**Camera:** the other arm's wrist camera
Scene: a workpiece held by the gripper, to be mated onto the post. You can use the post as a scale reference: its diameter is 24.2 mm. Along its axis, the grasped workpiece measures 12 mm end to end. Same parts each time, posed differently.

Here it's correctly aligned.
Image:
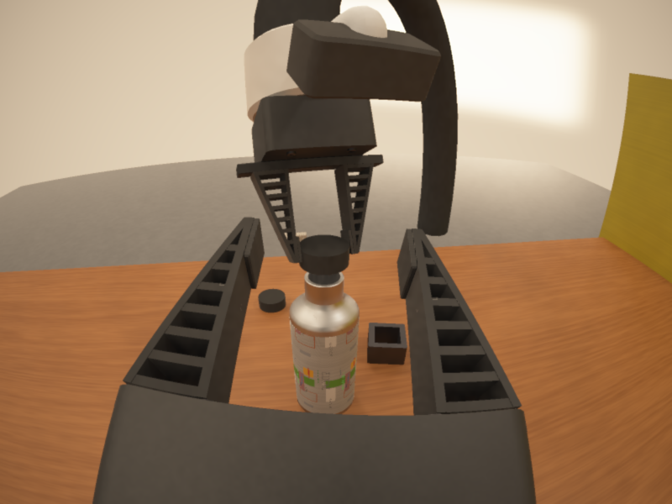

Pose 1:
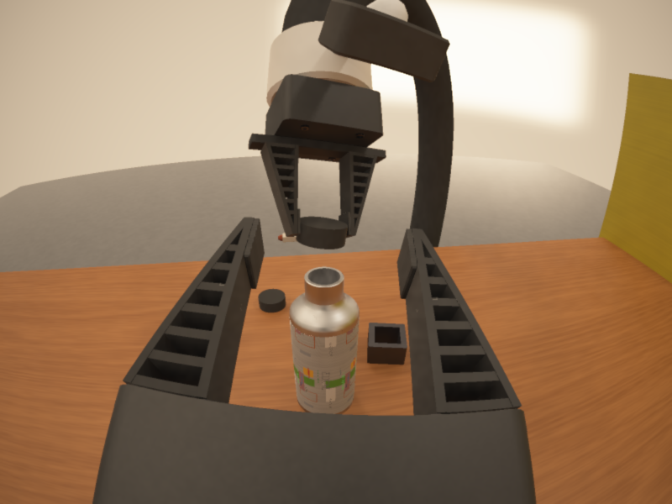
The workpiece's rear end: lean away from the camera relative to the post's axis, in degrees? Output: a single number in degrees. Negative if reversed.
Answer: 8.4

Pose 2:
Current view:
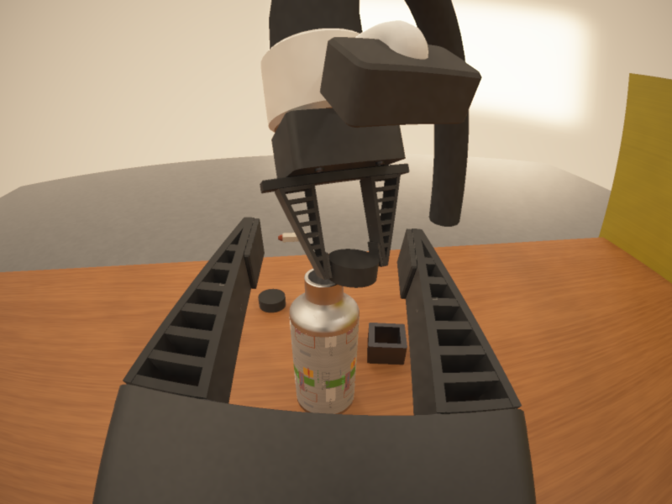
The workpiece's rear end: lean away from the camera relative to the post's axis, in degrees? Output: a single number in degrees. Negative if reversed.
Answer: 5.3

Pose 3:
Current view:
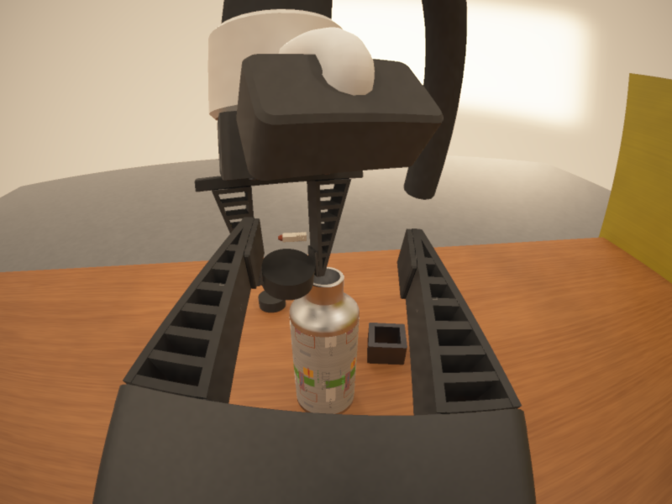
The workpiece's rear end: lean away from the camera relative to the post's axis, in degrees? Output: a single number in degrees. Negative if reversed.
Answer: -13.8

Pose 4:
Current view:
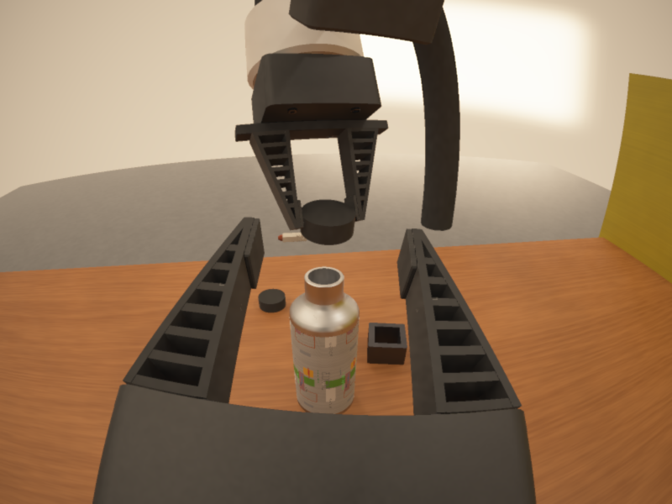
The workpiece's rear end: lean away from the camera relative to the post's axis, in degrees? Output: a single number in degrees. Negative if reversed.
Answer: -8.9

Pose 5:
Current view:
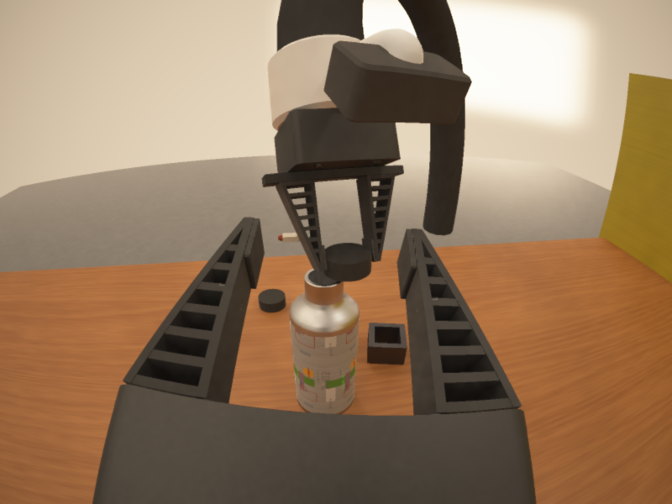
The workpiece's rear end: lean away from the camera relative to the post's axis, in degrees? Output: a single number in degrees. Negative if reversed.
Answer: 1.0

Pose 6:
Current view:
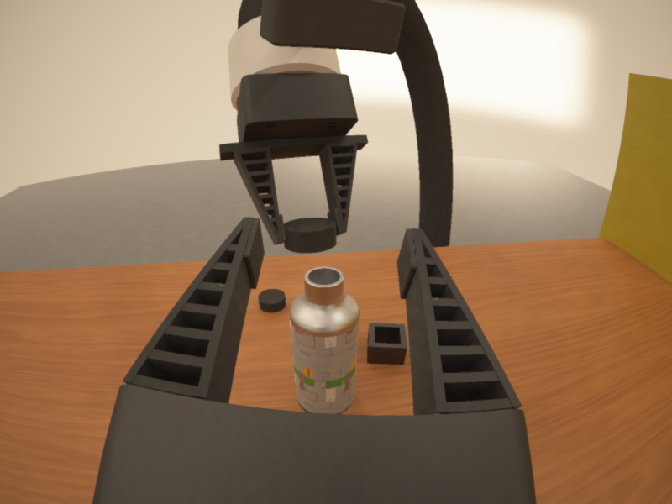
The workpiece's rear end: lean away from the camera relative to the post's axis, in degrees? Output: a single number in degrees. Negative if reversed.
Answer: 6.4

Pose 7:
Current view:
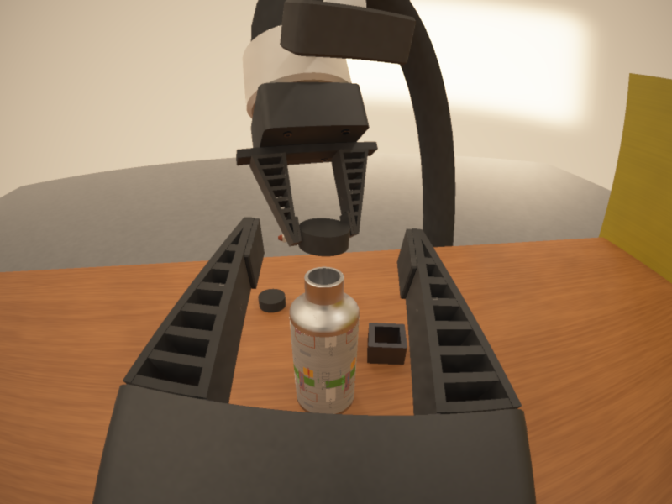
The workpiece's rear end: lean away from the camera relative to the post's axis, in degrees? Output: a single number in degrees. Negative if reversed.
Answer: 0.9
